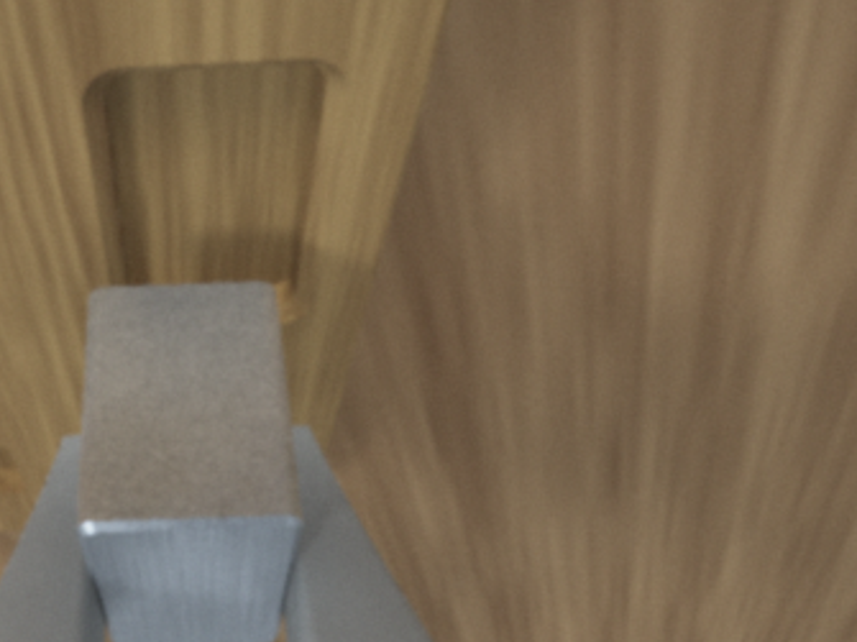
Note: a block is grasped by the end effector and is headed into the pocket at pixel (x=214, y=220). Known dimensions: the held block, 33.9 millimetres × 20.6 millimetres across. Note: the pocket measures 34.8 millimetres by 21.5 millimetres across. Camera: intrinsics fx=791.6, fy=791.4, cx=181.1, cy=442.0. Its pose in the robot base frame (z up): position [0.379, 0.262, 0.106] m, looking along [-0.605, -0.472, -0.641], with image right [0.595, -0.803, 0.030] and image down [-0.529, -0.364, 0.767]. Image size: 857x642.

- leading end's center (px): (185, 375)
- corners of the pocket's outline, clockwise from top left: (98, 87), (332, 76), (295, 314), (130, 322)
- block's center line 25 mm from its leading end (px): (191, 557)
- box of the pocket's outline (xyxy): [98, 76, 332, 322]
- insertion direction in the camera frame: [-0.04, -0.87, 0.49]
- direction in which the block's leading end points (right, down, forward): [-0.02, -0.84, 0.54]
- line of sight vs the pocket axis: 45°
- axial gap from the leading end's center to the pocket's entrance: 8.1 mm
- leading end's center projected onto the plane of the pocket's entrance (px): (183, 324)
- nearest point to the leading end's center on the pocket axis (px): (218, 276)
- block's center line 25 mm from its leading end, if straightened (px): (194, 562)
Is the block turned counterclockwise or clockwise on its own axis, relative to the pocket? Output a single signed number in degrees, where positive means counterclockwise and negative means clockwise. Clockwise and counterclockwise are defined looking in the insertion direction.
0
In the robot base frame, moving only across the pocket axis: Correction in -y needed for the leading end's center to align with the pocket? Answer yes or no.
no
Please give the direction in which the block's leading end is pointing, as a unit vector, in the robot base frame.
[0.10, 0.07, -0.99]
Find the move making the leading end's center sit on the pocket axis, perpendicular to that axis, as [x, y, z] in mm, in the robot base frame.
[16.5, 8.1, 3.4]
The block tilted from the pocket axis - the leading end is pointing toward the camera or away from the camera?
away
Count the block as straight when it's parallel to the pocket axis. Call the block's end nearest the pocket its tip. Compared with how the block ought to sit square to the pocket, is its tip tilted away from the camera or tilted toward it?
Away from the camera
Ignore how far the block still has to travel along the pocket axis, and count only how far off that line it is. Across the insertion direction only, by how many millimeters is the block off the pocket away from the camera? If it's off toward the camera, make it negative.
+18.2 mm
